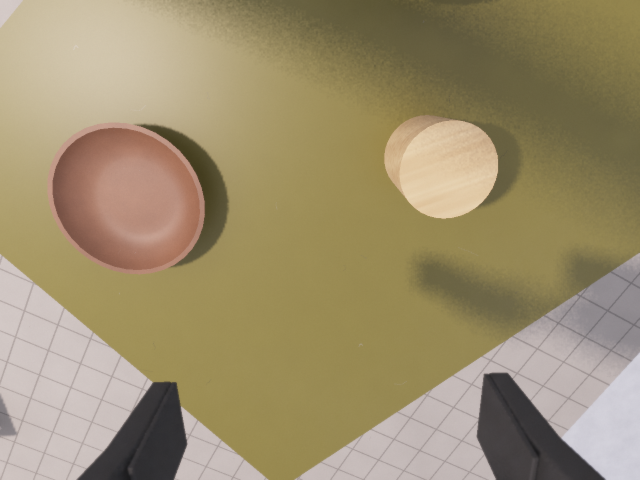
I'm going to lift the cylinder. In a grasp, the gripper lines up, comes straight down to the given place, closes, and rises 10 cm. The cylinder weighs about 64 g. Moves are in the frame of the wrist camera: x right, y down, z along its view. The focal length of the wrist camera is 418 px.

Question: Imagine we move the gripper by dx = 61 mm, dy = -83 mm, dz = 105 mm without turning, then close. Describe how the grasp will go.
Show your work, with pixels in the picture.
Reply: Open fingertips: (364, 172) and (519, 167)
Their height above the table: 49 mm
Way in: clear.
The fingers overlap it by 6 mm from their tips.
Width at the pads: 49 mm
Once gripped, the pads press on it head-on.
Weight: about 64 g
Center of mass: (434, 162), 0 mm horizontally from the middle of where it's gripped
The pads can hold that.
Answer: It's held firmly, and lifts cleanly.

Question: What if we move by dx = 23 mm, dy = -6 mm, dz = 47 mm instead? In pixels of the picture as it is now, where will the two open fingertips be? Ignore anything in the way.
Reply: (281, 346) and (493, 340)

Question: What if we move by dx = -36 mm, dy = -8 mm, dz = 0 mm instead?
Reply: (51, 382) and (347, 374)
